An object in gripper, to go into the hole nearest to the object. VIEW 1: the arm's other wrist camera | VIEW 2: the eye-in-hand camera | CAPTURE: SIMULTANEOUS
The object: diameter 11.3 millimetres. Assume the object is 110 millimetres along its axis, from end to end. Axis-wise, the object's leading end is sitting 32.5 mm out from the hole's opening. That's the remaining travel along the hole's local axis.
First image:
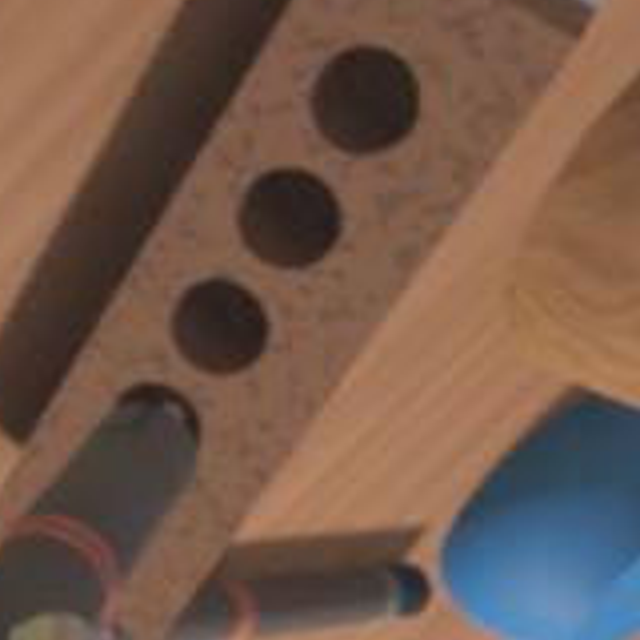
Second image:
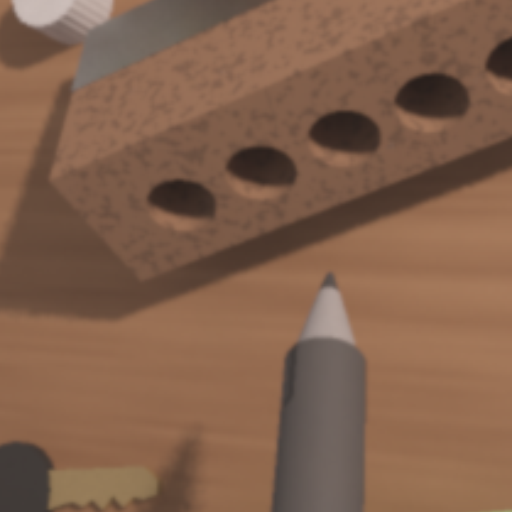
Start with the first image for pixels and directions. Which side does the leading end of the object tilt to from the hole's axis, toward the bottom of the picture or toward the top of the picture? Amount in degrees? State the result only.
Down, 2°
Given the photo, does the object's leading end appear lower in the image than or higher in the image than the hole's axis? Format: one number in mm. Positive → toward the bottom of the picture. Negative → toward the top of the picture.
-0.8
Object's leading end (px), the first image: (177,408)
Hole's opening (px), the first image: (218,327)
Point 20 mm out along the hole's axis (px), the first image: (176,376)
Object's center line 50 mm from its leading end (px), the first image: (52,580)
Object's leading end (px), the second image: (329,274)
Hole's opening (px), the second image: (344,138)
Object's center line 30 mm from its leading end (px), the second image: (320,453)
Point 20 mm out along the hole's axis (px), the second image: (348,221)
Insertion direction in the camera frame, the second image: [0.00, -0.59, 0.81]
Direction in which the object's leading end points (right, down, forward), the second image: [0.06, -0.59, 0.80]
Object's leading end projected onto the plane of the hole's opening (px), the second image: (325,133)
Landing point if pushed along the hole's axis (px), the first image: (246,324)
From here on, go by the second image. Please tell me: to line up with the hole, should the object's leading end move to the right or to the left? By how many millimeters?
Right, 3.2 mm
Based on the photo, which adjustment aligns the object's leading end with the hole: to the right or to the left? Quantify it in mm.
Right, 3.2 mm
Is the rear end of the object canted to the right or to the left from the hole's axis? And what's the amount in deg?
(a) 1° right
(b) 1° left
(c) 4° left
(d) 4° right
c
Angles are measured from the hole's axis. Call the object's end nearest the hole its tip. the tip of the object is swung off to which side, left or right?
right
